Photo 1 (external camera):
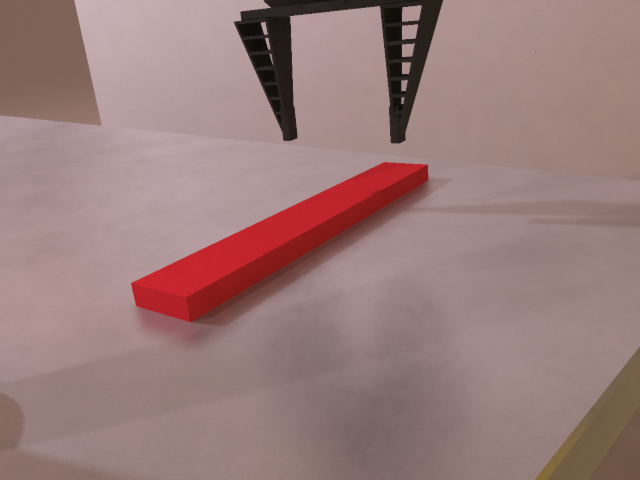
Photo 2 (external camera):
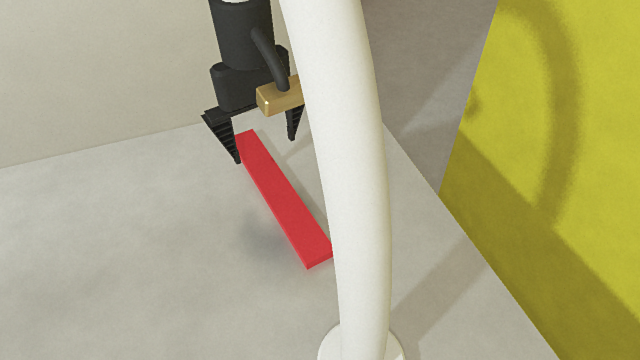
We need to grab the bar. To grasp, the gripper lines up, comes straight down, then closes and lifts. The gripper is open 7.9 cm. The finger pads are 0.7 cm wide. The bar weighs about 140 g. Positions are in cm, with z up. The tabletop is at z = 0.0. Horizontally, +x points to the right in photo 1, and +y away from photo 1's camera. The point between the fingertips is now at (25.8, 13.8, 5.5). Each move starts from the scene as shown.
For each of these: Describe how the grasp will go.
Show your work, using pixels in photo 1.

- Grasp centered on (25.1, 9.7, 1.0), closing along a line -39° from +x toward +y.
Open fingertips: (293, 212) and (389, 228)
Their height above the table: 1.0 cm
Way in: a finger hits the bar at (292, 205).
Answer: A finger hits the bar on the way in.

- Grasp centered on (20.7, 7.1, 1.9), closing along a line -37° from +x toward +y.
Open fingertips: (222, 219) and (318, 235)
Their height above the table: 1.9 cm
Way in: clear.
Between the pads: nothing. They close 0.5 cm short of it.
Answer: The fingers miss it, and close on air.

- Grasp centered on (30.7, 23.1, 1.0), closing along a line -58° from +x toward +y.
Open fingertips: (370, 160) and (428, 173)
Their height above the table: 1.0 cm
Way in: clear.
The fingers overlap it by 0.4 cm from their tips.
They meet a corner or a slope.
That's too steep for friction to hold.
Answer: It slips out as the fingers close.

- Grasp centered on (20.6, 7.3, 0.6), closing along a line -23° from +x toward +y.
Open fingertips: (215, 240) and (326, 248)
Their height above the table: 0.6 cm
Way in: clear.
The fingers overlap it by 0.7 cm from their tips.
Width at the pads: 4.3 cm
Once gripped, the pads press on it about 10° from head-on.
Weight: about 140 g
Center of mass: (314, 219), 4.9 cm horizontally from the middle of where it's gripped
The pads can hold that.
Answer: It's held firmly, and lifts cleanly.

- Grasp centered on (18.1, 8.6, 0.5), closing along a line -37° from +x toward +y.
Open fingertips: (190, 235) and (277, 252)
Their height above the table: 0.5 cm
Way in: a finger hits the bar at (278, 242).
Answer: A finger hits the bar on the way in.

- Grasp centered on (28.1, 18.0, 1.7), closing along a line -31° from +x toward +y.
Open fingertips: (329, 173) and (420, 178)
Their height above the table: 1.7 cm
Way in: clear.
Between the pads: nothing. They close 0.4 cm short of it.
Answer: The fingers miss it, and close on air.
